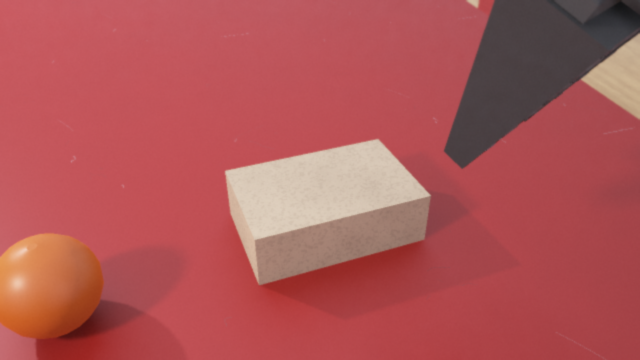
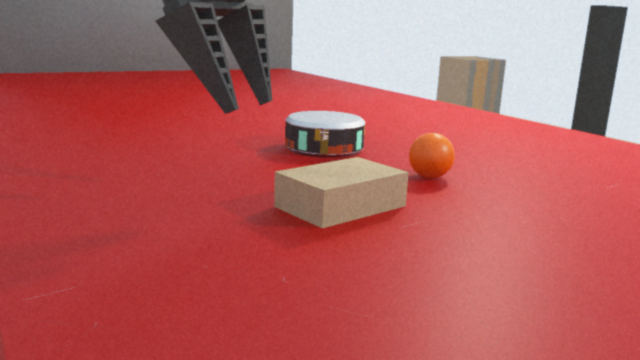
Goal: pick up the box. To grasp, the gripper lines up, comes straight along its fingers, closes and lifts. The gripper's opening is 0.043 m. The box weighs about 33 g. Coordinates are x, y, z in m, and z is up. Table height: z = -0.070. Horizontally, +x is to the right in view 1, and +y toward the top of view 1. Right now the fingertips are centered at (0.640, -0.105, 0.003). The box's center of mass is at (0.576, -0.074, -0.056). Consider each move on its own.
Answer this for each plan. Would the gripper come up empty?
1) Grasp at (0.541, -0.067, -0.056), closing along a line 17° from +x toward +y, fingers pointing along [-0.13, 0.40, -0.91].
Yes
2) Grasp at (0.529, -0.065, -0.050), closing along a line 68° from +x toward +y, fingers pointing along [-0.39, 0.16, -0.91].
Yes
